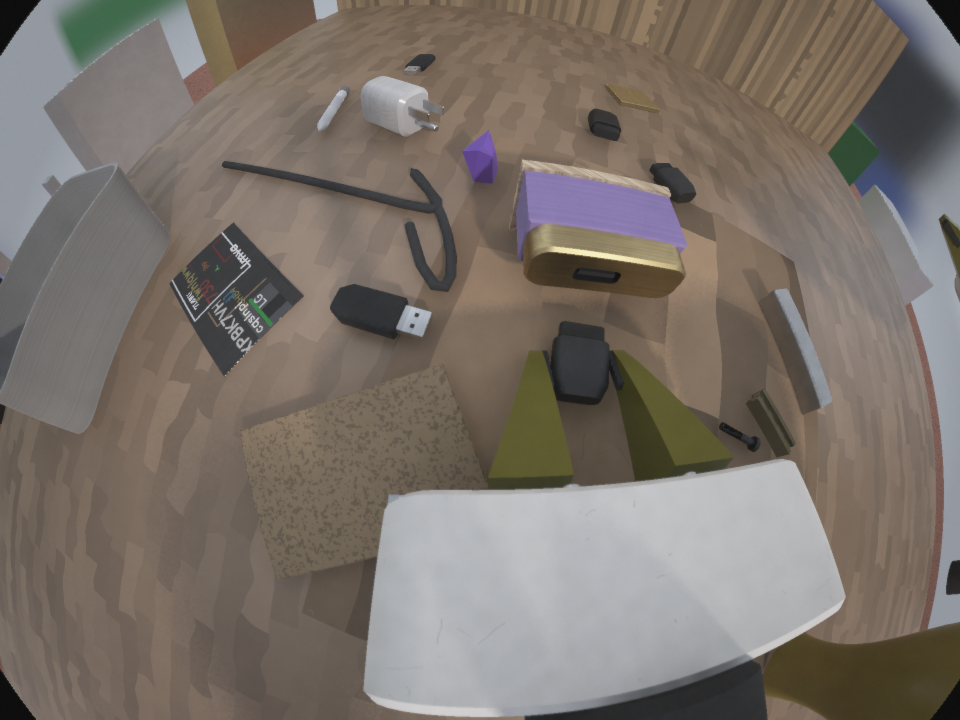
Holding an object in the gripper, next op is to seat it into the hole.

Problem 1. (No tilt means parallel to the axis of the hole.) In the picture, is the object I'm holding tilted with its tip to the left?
No
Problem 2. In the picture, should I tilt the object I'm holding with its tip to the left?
Yes
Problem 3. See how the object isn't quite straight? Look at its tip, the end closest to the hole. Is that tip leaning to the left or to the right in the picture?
Right
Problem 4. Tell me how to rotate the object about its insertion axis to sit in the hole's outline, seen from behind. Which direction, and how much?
Clockwise, 5 degrees
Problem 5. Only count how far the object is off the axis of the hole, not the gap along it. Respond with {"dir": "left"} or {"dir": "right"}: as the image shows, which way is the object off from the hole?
{"dir": "left"}
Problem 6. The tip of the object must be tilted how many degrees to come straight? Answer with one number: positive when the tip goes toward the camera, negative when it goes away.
+3°
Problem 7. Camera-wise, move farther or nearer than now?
Nearer
